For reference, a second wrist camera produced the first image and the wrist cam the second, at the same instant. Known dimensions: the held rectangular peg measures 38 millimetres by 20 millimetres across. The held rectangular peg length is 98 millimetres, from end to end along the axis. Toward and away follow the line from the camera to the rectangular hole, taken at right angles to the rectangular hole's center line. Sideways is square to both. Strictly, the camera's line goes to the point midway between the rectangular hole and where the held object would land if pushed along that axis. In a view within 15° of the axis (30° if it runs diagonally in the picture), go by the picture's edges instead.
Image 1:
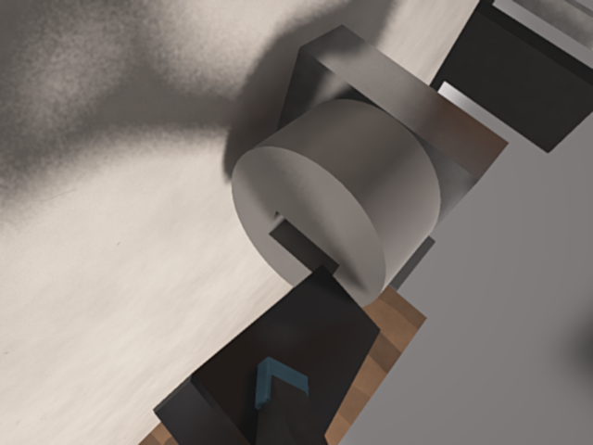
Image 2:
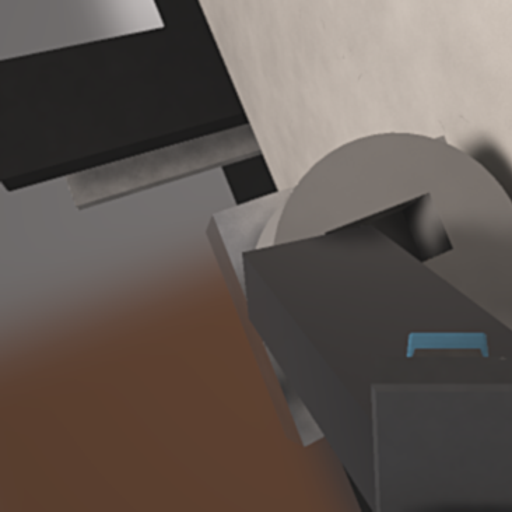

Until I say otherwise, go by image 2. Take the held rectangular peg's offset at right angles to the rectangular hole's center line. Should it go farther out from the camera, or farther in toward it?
Farther out from the camera, 30 mm.

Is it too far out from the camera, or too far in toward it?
Too far in toward the camera, 30 mm.

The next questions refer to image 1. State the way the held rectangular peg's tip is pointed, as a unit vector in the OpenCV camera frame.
[0.39, -0.20, 0.90]

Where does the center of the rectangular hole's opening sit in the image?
[301, 248]

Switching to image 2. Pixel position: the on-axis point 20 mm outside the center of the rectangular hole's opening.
[412, 229]

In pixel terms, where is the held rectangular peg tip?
[310, 268]

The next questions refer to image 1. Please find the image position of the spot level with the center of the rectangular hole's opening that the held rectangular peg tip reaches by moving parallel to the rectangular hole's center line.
[350, 292]

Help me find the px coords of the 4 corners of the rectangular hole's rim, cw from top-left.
[276, 210], [339, 265], [326, 285], [268, 233]

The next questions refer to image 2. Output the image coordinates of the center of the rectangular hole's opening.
[391, 241]

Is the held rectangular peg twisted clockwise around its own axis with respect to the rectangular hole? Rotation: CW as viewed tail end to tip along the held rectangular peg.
Yes

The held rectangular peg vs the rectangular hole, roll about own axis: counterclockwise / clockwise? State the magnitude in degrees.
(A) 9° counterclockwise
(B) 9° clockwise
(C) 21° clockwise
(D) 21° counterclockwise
B

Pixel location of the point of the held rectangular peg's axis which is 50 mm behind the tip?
[388, 350]

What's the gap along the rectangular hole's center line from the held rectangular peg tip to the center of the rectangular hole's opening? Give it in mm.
11 mm

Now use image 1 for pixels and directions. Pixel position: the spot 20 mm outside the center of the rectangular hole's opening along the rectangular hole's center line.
[274, 274]

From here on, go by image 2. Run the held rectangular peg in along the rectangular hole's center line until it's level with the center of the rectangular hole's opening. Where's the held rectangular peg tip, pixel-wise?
[302, 273]

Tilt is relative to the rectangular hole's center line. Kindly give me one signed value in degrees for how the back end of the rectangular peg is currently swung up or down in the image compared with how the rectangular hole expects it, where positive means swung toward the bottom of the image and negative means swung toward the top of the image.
+31°

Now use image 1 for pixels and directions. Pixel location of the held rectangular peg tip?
[336, 308]

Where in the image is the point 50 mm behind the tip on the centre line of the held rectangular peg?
[291, 362]
